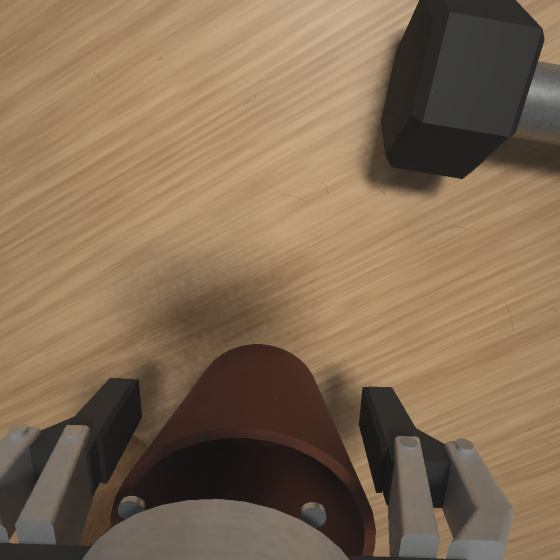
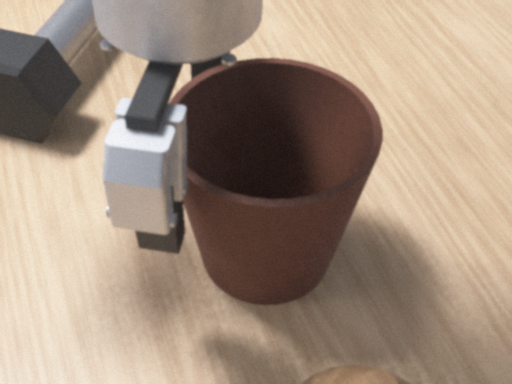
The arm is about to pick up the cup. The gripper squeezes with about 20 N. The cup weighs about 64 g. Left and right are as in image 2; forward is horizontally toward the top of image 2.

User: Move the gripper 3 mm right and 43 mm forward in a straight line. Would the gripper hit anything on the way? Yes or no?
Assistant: Yes
